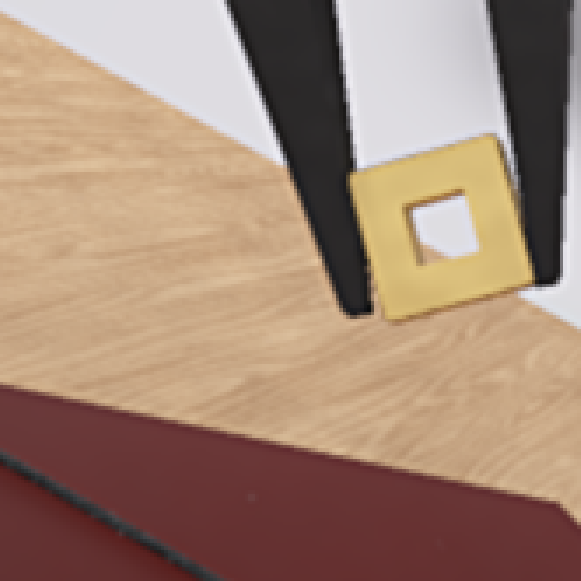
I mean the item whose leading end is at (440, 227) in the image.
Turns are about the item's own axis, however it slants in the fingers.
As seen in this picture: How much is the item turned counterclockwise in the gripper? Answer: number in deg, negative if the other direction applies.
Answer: 6.0
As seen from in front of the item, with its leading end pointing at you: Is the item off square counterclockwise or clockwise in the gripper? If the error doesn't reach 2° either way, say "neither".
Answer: counterclockwise
